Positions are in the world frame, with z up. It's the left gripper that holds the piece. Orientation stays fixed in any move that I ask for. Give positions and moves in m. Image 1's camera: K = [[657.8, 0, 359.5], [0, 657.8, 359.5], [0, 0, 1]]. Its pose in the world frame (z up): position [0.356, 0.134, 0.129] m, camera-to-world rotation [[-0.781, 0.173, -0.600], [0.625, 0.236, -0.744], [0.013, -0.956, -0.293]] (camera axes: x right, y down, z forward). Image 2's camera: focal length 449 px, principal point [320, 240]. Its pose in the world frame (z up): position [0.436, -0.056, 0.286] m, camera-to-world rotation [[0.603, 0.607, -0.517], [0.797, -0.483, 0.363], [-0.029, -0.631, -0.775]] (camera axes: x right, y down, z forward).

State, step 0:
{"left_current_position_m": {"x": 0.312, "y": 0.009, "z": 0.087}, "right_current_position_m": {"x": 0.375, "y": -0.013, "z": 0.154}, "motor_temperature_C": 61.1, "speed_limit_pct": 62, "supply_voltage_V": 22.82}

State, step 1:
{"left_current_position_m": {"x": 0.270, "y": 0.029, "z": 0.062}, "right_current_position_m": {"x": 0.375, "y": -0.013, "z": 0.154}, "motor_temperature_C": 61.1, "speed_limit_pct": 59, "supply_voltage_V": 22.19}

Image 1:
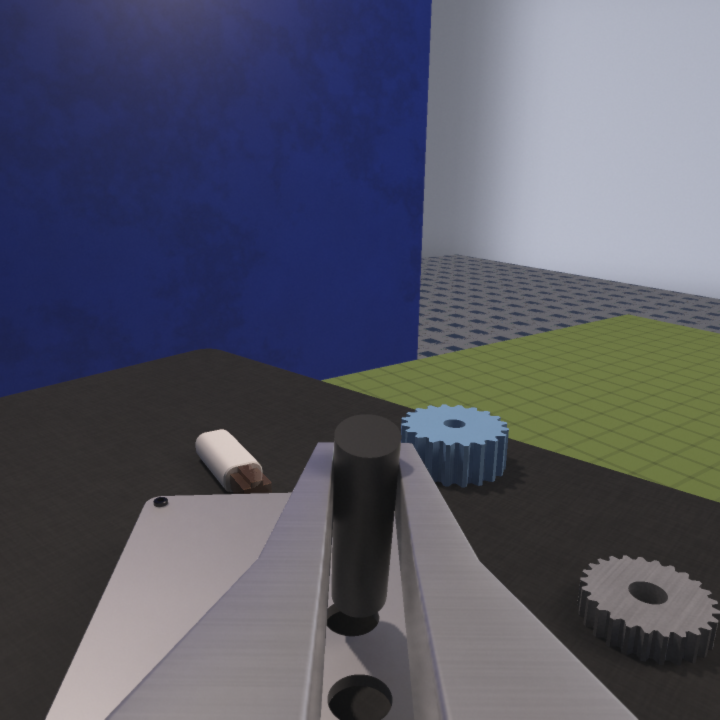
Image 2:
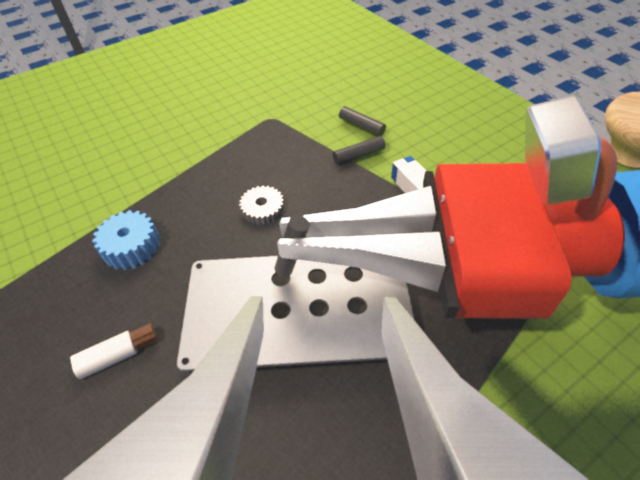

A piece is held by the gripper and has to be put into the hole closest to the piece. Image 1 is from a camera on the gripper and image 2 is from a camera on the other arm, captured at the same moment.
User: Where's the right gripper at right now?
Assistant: {"x": 0.375, "y": -0.013, "z": 0.154}
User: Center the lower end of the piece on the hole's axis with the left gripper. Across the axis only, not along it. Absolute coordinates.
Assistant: {"x": 0.270, "y": 0.026, "z": 0.062}
